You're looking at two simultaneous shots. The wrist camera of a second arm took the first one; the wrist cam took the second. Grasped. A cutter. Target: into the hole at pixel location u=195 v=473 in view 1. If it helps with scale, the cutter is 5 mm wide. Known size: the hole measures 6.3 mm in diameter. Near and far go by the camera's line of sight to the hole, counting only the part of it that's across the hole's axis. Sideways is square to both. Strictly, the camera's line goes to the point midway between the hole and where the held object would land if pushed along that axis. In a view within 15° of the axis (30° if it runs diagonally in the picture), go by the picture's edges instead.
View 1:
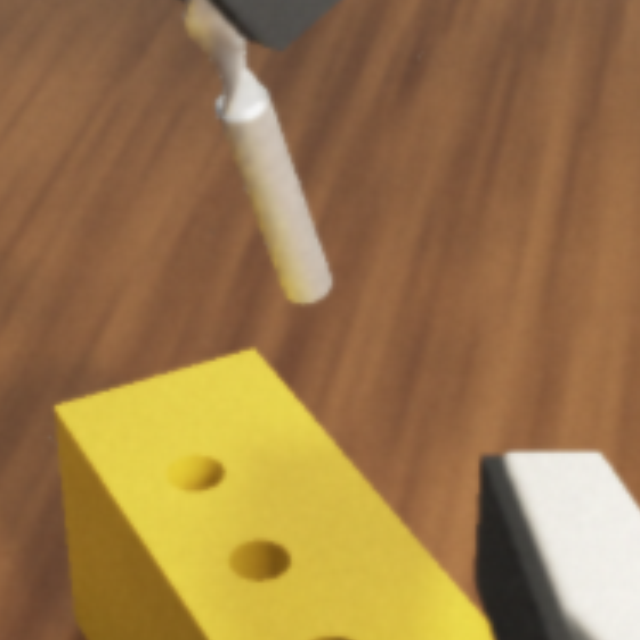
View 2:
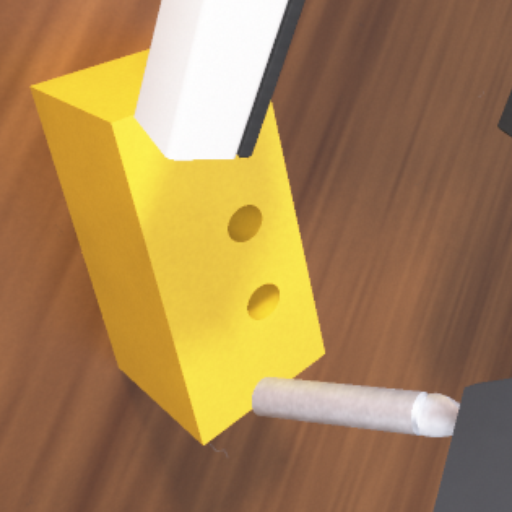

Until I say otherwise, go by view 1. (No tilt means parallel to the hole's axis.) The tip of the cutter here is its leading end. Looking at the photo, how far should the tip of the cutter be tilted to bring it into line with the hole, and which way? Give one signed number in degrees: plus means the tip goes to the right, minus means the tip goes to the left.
-13.7°
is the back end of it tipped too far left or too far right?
left
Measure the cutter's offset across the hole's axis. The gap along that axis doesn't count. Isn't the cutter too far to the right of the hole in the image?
Yes
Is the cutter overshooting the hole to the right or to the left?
right
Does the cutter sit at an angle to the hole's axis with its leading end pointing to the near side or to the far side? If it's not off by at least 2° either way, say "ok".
Far side
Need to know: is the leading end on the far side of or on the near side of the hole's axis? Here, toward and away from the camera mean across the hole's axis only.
Far side
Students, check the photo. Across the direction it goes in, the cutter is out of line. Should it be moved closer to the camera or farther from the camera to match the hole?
Closer
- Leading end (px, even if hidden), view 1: [308, 288]
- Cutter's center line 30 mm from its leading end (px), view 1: [232, 75]
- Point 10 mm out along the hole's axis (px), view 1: [192, 398]
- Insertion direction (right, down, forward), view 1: [0.04, 0.82, 0.57]
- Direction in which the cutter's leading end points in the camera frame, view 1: [0.27, 0.62, 0.73]
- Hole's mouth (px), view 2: [263, 301]
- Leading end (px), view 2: [261, 395]
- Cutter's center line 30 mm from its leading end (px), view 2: [444, 415]
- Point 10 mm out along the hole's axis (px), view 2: [297, 322]
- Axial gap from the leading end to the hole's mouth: 0.0203 m
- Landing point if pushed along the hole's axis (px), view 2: [191, 342]
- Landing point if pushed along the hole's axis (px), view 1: [309, 444]
